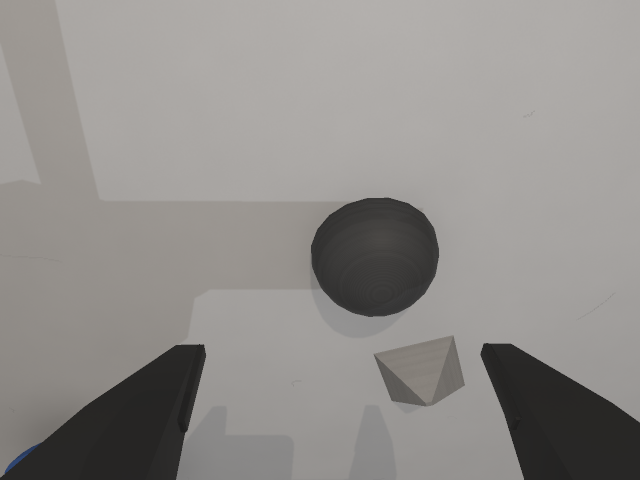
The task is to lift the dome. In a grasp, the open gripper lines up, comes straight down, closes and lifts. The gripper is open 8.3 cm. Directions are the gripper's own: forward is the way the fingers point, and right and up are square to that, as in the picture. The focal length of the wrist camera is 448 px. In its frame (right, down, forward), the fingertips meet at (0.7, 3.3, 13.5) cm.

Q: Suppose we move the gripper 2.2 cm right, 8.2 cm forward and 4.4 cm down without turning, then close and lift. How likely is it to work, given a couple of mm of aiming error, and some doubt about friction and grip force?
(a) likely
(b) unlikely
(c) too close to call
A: c
